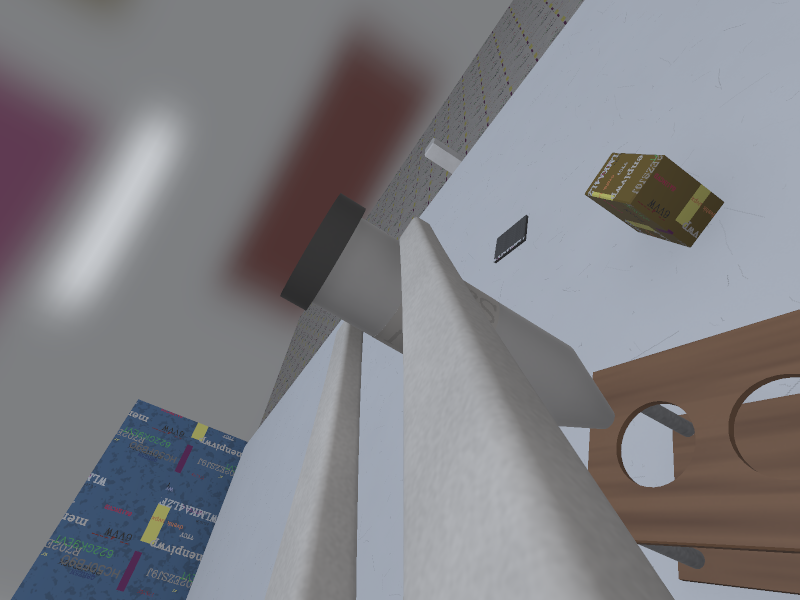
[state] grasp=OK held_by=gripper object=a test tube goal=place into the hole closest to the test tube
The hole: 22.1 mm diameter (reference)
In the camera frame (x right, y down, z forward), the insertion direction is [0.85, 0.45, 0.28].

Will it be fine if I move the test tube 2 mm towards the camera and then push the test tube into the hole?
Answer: No. Tilt the test tube's tail end 2° down in the image and 6° towards the camera, pivoting on its tip. Then make that move, and push it straight in.
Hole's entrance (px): (652,442)
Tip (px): (606,419)
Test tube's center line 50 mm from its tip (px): (438,320)
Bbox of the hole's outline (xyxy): [616, 401, 695, 487]
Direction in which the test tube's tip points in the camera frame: [0.85, 0.50, 0.19]
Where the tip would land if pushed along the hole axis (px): (645,440)
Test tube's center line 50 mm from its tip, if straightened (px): (440,332)
